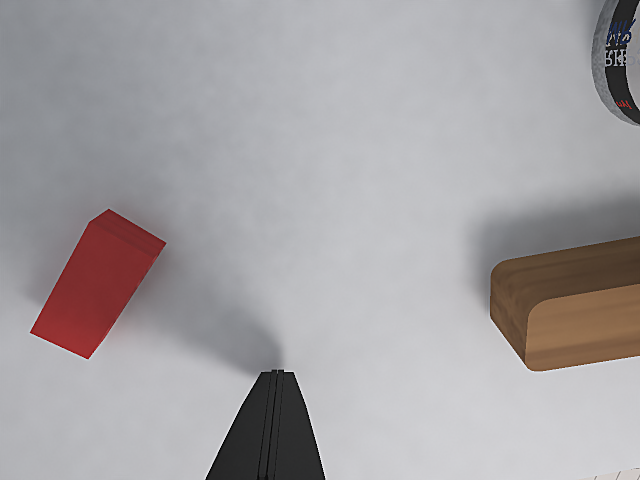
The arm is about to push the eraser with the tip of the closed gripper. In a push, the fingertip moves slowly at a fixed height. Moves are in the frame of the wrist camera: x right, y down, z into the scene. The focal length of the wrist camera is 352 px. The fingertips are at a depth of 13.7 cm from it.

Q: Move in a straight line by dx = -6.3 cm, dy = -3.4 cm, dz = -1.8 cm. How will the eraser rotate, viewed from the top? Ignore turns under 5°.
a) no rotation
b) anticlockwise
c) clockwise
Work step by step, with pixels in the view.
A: The push goes from (278, 383) to (84, 305).
In the view, it goes mostly left.
The center of mass is at (97, 287).
The push's line passes below the center of mass.
Pushing left, below the center of mass, turns it clockwise.
Answer: c

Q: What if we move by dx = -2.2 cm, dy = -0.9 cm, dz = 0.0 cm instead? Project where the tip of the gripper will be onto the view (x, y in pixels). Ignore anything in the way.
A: (221, 360)

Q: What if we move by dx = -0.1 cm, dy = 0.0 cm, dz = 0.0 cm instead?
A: (275, 383)

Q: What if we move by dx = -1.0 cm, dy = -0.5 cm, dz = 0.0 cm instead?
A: (251, 370)
